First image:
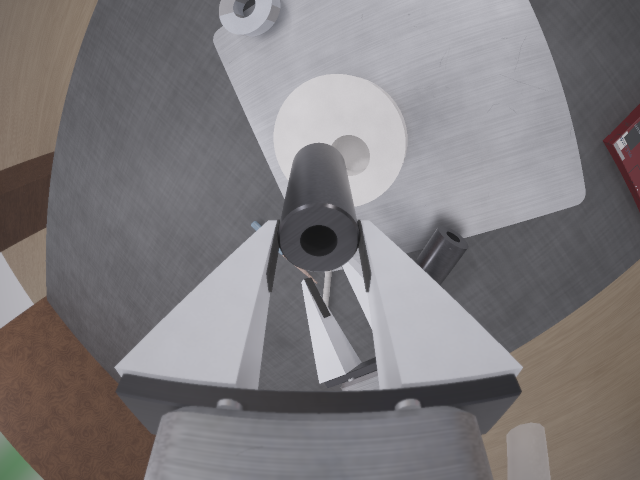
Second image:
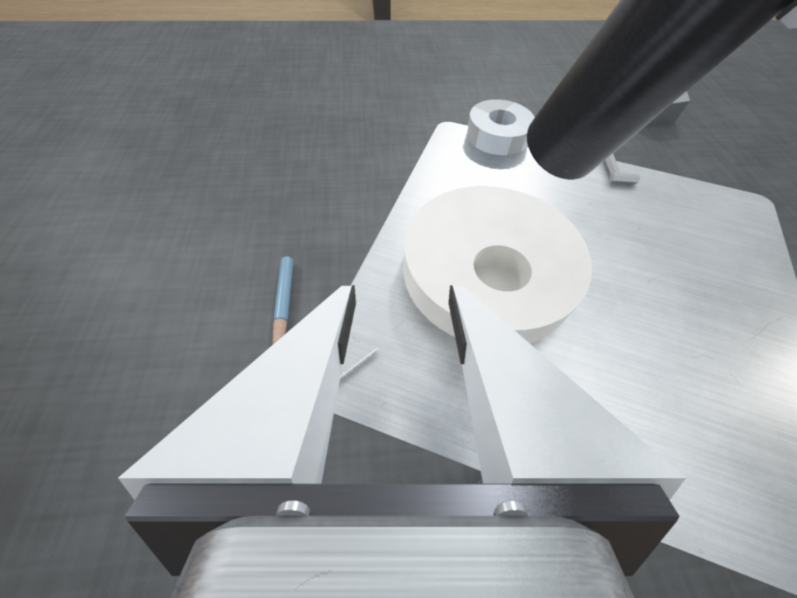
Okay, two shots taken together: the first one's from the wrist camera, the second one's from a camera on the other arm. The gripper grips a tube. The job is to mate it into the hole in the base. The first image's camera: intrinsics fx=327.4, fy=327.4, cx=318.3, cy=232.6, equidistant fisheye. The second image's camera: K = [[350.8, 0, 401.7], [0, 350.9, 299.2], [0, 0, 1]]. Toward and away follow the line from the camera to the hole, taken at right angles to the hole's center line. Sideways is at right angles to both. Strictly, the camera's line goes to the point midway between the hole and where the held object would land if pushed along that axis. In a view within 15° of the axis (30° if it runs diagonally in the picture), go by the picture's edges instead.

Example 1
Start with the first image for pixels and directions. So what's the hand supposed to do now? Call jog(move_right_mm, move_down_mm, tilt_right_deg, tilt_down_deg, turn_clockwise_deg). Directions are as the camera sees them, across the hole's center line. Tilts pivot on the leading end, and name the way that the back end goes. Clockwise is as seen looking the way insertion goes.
jog(0.0, 6.5, -19, -7, 0)
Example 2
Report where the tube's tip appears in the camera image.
(318, 168)
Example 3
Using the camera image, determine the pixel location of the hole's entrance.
(349, 155)
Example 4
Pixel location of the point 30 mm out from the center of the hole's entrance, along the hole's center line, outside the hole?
(339, 163)
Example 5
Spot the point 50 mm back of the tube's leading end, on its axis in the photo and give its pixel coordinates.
(318, 209)
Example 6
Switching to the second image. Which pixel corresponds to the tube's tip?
(562, 144)
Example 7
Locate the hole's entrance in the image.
(502, 267)
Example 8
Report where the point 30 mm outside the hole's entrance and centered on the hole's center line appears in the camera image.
(518, 230)
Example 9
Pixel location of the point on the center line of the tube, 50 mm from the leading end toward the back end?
(679, 18)
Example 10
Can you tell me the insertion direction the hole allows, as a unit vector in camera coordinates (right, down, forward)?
[-0.03, 0.53, 0.85]
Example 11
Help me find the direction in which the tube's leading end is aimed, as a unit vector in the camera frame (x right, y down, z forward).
[-0.17, 0.23, 0.96]
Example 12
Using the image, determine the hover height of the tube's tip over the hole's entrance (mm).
73.5 mm
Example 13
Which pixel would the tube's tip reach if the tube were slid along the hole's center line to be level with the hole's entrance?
(509, 261)
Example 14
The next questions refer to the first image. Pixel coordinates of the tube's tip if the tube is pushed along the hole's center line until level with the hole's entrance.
(349, 147)
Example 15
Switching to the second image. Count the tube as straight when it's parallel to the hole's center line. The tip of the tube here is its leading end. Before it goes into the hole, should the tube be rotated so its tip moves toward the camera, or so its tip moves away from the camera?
It should be rotated so its tip moves toward the camera.
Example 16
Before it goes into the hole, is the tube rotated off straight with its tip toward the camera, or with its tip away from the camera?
It's rotated with its tip away from the camera.
